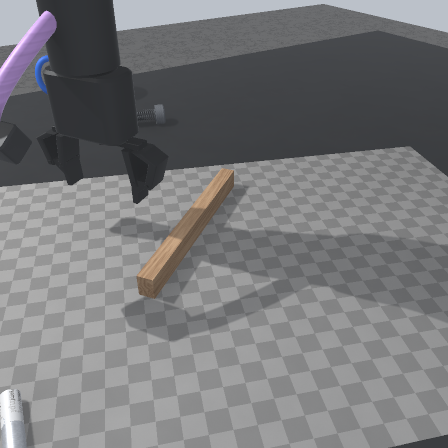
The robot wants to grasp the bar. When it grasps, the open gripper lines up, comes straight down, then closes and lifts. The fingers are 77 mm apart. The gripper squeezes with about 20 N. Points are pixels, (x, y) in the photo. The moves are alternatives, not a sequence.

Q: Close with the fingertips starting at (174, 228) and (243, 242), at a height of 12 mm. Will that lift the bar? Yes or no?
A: Yes

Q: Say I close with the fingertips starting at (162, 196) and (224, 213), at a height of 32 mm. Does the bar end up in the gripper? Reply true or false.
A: false

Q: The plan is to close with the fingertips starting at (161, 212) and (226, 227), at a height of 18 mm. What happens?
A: It's held firmly, and lifts cleanly.

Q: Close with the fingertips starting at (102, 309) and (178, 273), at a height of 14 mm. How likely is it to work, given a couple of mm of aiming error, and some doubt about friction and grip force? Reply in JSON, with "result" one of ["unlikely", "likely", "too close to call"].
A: {"result": "unlikely"}

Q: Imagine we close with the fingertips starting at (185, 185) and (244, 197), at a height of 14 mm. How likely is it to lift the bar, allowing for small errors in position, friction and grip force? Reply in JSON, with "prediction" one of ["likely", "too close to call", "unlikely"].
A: {"prediction": "likely"}

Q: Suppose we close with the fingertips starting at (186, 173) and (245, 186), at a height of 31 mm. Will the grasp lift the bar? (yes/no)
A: no

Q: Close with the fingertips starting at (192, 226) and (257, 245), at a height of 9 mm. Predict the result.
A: A finger hits the bar on the way in.

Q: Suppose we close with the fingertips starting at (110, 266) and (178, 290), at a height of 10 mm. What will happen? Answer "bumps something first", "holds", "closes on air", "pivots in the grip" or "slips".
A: holds

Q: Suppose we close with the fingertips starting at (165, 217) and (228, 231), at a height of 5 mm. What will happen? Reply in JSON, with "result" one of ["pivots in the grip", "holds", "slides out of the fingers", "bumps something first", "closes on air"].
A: {"result": "holds"}

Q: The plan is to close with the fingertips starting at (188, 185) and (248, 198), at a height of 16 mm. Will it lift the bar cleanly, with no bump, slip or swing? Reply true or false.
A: true
